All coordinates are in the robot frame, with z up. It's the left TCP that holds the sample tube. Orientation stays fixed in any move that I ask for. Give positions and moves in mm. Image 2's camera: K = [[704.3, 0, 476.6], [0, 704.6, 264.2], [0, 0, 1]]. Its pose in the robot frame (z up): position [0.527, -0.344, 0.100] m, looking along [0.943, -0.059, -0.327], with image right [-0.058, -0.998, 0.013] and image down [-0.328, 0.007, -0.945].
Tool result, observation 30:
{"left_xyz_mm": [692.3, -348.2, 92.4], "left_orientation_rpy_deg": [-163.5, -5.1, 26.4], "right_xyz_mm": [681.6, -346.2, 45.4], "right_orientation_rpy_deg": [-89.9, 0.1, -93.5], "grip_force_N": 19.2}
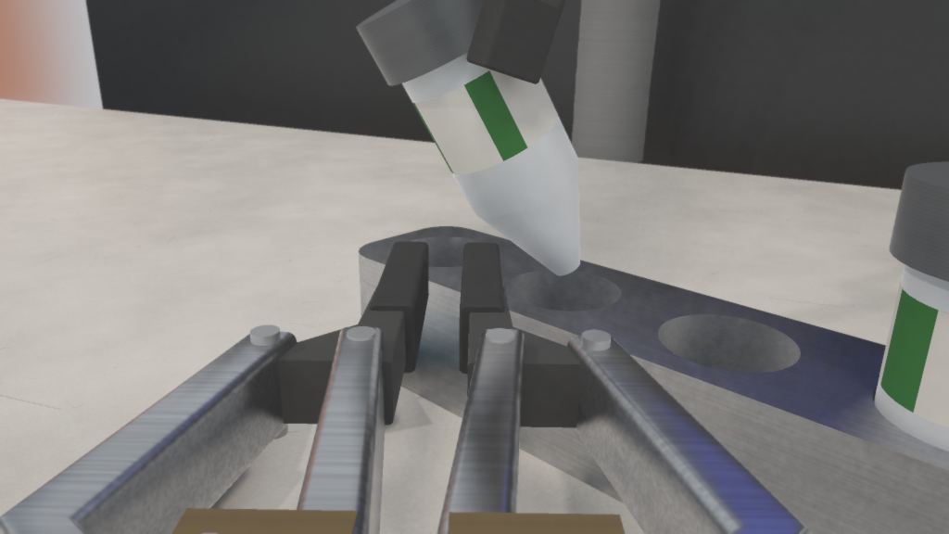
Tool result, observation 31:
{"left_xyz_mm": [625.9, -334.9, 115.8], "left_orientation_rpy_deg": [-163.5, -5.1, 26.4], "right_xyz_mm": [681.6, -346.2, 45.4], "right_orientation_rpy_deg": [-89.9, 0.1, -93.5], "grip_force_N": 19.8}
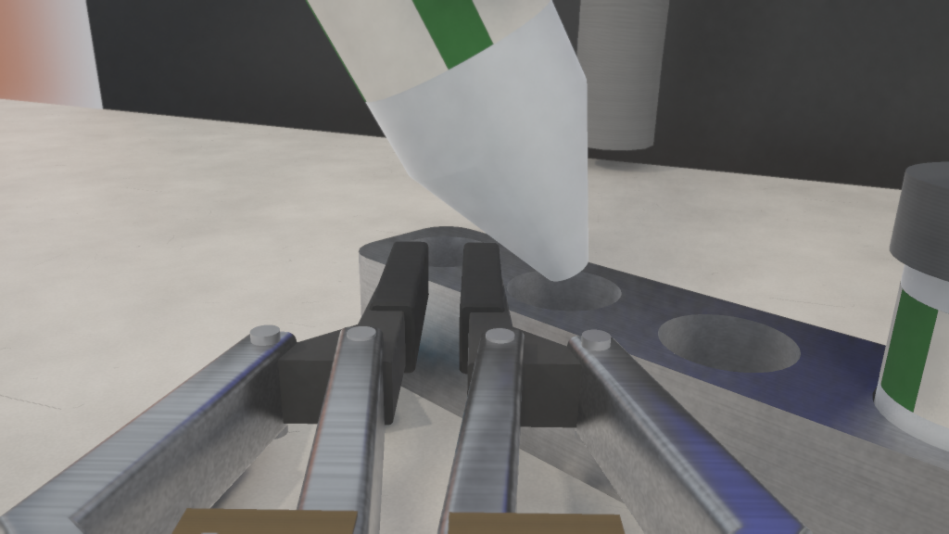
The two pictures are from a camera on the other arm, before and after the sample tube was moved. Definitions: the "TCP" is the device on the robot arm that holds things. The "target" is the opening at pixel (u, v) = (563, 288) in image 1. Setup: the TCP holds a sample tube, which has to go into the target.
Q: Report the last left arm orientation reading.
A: [-163.5, -5.1, 26.4]
